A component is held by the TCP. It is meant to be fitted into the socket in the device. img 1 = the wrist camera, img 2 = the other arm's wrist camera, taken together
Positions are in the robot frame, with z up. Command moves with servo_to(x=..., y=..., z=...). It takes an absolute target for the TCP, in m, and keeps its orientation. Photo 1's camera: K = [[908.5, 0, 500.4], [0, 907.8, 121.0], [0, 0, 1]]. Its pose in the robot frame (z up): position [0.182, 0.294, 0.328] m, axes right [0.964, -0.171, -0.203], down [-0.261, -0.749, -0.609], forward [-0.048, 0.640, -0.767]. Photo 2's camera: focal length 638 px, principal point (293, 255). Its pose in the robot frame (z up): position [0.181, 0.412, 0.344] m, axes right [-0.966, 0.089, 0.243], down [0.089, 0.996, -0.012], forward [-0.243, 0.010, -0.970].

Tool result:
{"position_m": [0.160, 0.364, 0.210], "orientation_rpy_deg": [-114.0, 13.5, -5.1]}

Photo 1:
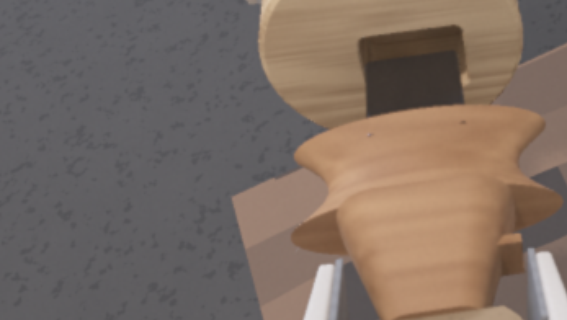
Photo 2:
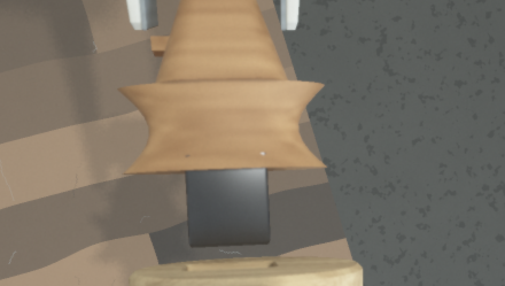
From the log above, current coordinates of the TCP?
[0.160, 0.364, 0.210]
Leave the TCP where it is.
servo_to(x=0.160, y=0.364, z=0.210)
